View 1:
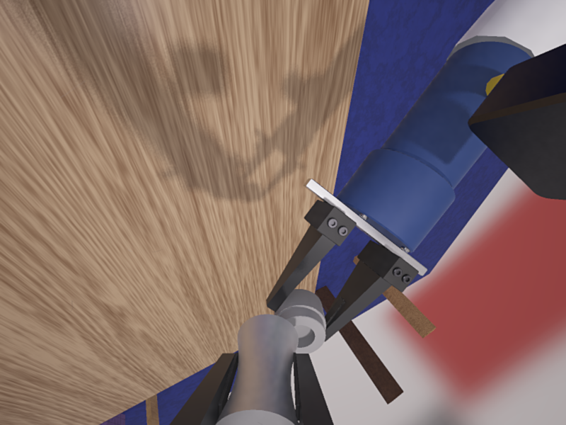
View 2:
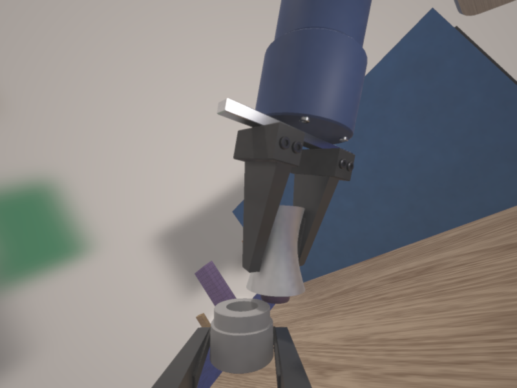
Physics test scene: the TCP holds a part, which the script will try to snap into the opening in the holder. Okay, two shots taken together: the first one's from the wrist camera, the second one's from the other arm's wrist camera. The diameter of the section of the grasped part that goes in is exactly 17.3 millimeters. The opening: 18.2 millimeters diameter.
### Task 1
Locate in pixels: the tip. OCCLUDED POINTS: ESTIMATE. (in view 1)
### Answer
(268, 330)
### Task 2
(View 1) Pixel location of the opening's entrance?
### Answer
(300, 336)
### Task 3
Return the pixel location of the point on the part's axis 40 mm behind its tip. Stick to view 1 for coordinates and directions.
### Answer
(261, 401)
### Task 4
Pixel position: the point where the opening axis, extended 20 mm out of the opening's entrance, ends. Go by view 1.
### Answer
(302, 367)
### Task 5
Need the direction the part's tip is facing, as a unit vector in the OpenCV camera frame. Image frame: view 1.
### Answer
[0.02, -0.28, 0.96]
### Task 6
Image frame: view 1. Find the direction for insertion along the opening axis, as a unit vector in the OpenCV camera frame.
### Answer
[0.01, -0.33, 0.94]
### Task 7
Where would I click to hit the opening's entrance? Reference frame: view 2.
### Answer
(242, 305)
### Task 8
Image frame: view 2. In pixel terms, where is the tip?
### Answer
(275, 299)
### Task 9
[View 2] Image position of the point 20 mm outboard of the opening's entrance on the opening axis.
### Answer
(242, 268)
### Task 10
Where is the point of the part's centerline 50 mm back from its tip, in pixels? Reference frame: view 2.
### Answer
(276, 215)
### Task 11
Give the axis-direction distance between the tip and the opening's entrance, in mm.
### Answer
1.6 mm
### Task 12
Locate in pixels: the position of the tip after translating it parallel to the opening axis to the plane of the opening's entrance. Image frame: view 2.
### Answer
(275, 302)
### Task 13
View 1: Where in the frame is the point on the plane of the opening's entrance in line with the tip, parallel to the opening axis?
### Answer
(269, 328)
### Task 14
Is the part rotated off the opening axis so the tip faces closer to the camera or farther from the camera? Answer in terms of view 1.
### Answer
farther
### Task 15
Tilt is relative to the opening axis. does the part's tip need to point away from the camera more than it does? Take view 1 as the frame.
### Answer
no
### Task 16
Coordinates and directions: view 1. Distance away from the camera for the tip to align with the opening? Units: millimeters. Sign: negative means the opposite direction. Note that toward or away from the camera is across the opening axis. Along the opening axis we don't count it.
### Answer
6.2
